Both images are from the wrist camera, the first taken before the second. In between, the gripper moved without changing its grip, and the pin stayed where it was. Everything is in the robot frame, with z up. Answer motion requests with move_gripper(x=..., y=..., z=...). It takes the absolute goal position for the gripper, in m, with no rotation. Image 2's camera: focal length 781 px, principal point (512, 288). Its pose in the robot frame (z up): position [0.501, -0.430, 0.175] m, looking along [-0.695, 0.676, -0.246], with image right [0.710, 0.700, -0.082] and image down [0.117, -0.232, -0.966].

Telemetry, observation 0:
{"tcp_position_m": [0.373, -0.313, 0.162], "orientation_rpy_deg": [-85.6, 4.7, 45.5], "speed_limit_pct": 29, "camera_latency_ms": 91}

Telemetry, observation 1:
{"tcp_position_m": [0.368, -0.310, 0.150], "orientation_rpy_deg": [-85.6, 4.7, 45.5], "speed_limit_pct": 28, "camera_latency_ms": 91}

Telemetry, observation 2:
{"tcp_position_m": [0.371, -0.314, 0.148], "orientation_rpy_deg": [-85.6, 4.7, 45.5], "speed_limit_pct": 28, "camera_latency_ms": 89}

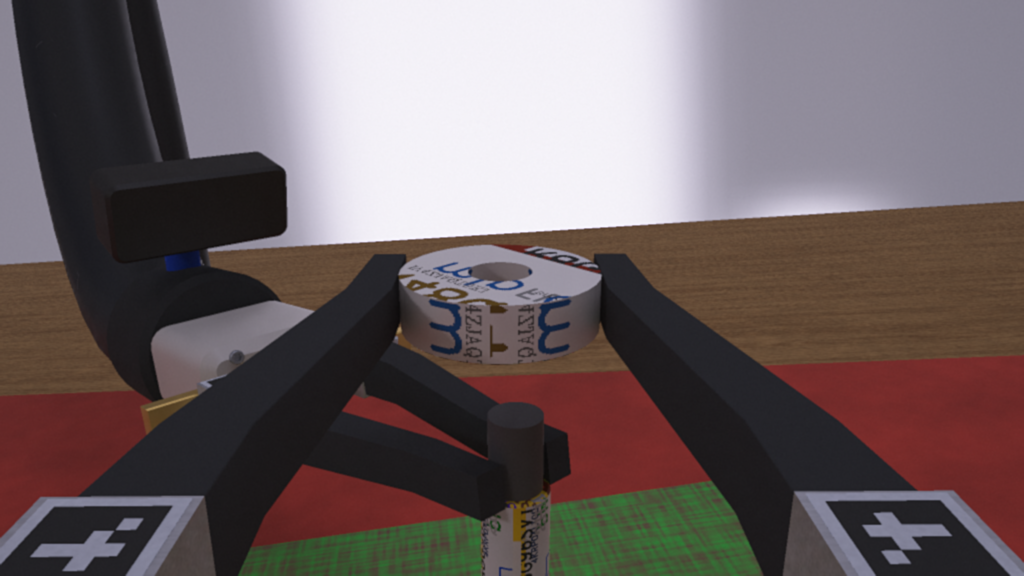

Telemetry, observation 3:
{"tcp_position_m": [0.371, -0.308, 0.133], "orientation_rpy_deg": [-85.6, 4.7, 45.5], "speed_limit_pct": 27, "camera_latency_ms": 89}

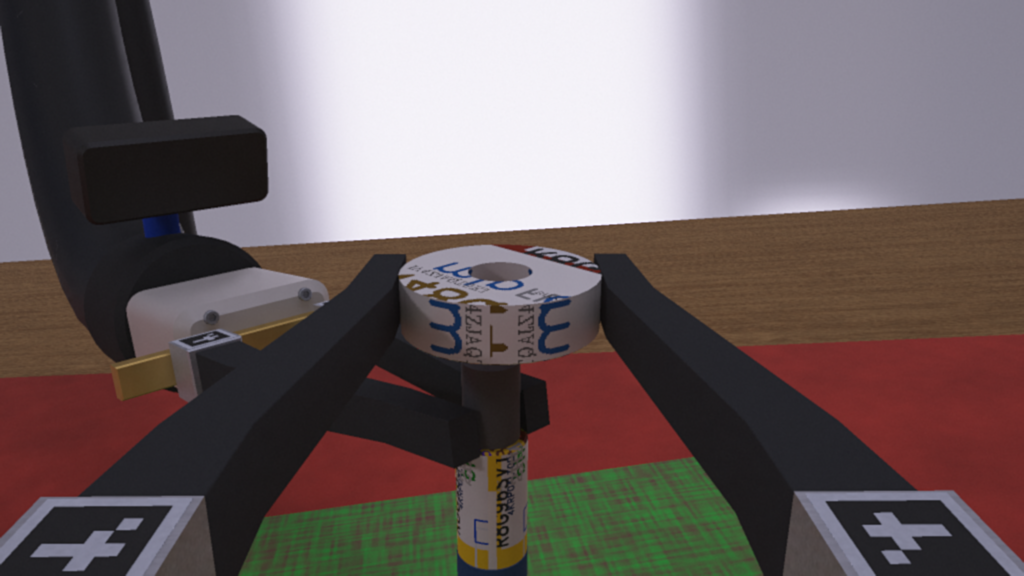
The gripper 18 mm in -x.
move_gripper(x=0.353, y=-0.308, z=0.133)

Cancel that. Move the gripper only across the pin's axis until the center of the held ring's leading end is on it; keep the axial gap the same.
move_gripper(x=0.369, y=-0.309, z=0.133)

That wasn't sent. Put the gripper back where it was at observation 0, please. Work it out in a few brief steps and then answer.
Now at [0.371, -0.308, 0.133]
Move by [0.002, -0.005, 0.029]
x: 0.371 + 0.002 = 0.373
y: -0.308 - 0.005 = -0.313
z: 0.133 + 0.029 = 0.162
Final answer: move_gripper(x=0.373, y=-0.313, z=0.162)

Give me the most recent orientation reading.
[-85.6, 4.7, 45.5]
